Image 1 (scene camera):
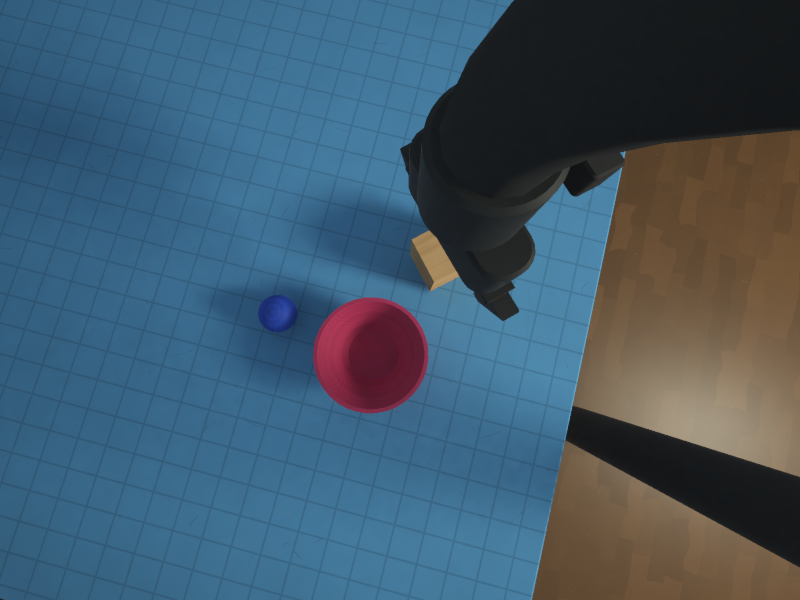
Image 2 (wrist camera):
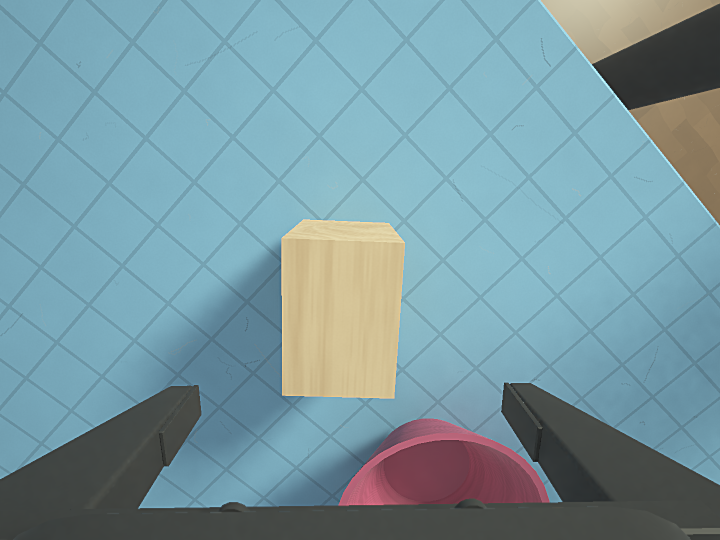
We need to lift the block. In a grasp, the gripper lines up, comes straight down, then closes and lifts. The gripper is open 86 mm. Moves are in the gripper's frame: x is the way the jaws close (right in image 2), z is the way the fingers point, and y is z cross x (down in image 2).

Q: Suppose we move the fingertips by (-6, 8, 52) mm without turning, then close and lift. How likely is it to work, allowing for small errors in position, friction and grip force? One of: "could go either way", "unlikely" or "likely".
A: likely
